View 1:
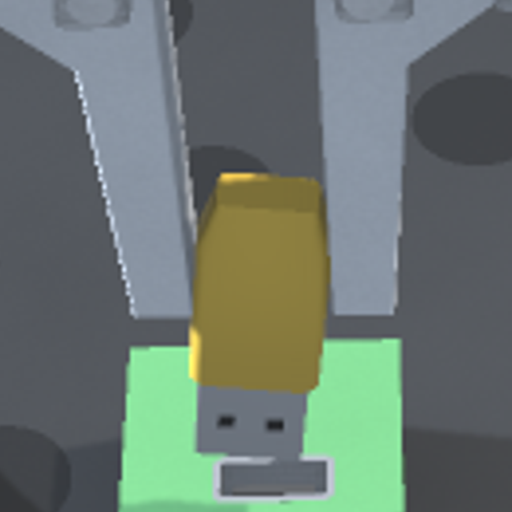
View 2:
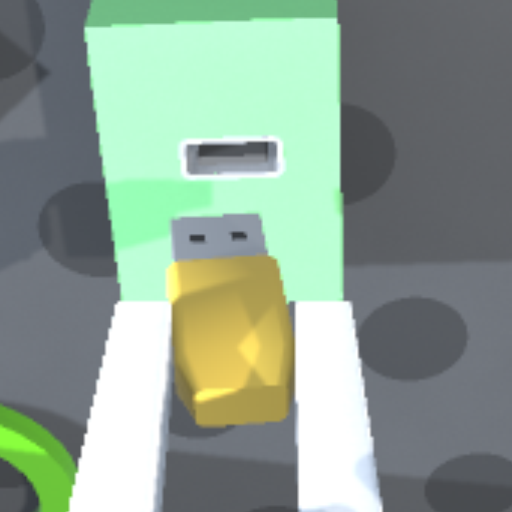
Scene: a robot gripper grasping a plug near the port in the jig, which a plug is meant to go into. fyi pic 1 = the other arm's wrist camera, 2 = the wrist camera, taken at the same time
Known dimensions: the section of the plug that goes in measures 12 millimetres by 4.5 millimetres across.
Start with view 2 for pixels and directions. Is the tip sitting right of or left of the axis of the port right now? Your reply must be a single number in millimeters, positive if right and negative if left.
-1.6
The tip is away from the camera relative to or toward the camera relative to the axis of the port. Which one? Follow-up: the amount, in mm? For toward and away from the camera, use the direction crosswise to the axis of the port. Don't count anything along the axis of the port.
4.1 mm away
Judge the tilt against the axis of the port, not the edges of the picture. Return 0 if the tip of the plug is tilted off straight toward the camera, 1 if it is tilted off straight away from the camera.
1
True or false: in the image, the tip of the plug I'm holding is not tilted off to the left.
False
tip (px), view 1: (248, 444)
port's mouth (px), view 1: (273, 478)
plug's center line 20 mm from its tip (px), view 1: (259, 314)
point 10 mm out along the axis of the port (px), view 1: (268, 423)
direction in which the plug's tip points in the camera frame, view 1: [-0.03, 0.66, 0.75]
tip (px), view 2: (215, 228)
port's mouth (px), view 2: (231, 158)
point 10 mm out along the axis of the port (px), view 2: (229, 200)
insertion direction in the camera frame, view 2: [0.00, -0.61, 0.79]
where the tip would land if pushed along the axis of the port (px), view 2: (218, 181)
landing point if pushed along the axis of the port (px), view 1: (255, 505)
